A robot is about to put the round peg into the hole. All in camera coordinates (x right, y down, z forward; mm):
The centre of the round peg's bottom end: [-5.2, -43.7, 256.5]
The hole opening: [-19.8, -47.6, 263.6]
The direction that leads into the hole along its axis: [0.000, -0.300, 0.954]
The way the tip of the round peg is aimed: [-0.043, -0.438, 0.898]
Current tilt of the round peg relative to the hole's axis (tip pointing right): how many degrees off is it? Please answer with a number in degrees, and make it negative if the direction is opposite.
-2
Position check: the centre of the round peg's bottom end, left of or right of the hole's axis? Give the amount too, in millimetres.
Right, 14.6 mm
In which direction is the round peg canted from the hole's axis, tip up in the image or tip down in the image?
Up
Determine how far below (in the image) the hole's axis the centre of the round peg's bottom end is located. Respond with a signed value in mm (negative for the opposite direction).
1.5
